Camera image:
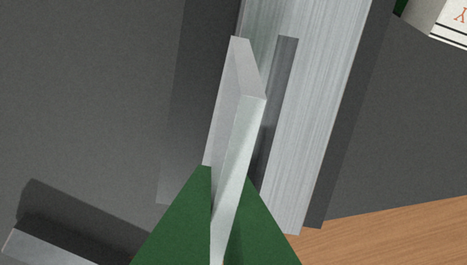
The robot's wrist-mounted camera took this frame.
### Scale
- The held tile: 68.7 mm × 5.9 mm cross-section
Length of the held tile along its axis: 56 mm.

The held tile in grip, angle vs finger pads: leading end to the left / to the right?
Left
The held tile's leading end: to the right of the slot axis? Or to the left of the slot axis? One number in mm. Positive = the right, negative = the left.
-18
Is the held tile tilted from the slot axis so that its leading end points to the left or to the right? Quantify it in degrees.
2.2° left
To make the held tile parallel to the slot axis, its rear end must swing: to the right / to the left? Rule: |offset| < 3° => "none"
none
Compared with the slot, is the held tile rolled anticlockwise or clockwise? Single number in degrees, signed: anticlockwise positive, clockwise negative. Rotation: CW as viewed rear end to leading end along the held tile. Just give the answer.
-2.0
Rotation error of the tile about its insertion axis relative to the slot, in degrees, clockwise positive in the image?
+2.0
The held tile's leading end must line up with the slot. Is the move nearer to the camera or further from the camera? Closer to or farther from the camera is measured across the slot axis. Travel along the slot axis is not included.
Further
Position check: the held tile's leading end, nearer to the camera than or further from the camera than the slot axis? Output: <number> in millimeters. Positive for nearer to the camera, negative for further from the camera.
4
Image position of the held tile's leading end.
(217, 131)
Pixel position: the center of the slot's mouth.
(266, 127)
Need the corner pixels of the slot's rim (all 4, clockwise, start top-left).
(278, 34), (299, 38), (256, 205), (238, 202)
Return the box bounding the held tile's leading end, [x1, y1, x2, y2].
[191, 35, 248, 212]
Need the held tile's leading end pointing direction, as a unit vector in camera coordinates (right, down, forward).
[-0.04, -0.41, 0.91]
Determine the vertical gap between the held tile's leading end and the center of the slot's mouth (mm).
11
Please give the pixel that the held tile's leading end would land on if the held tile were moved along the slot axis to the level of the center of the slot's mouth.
(218, 119)
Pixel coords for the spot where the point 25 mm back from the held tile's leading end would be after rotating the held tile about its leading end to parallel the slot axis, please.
(215, 165)
